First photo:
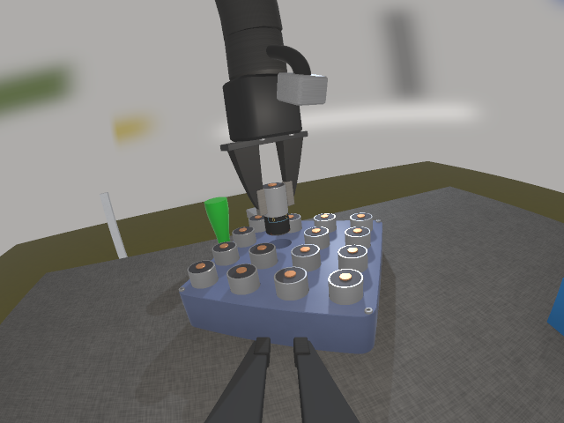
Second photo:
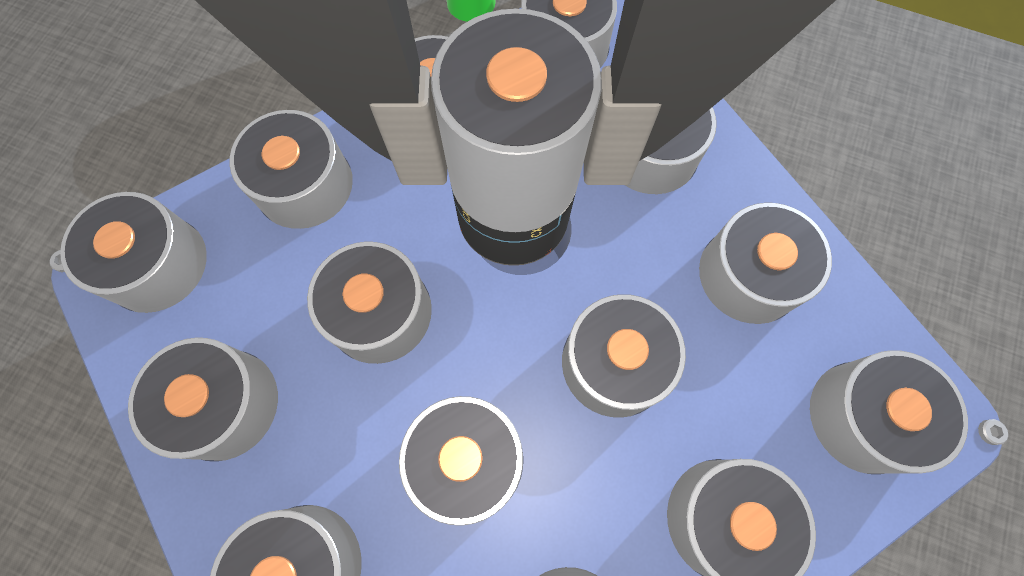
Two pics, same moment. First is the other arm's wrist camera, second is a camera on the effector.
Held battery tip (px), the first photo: (278, 231)
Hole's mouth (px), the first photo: (279, 243)
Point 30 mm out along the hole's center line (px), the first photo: (275, 218)
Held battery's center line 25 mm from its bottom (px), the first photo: (275, 208)
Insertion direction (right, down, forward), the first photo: [0.13, 0.94, 0.30]
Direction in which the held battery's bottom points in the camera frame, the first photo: [0.11, 0.94, 0.31]
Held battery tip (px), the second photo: (513, 213)
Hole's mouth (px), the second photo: (521, 227)
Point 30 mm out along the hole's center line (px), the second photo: (522, 170)
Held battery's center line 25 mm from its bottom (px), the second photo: (514, 160)
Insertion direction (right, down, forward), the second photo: [0.00, 0.30, 0.95]
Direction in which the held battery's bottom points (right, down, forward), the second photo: [-0.01, 0.28, 0.96]
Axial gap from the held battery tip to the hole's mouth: 16.7 mm
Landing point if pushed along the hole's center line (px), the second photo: (513, 241)
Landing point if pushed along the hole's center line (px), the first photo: (280, 245)
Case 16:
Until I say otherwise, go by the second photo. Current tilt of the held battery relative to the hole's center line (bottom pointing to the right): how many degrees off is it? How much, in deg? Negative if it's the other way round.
-1
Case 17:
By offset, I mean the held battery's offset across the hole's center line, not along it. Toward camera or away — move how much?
3.9 mm away from the camera.
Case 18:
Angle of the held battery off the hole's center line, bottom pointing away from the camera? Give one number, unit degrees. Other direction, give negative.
1
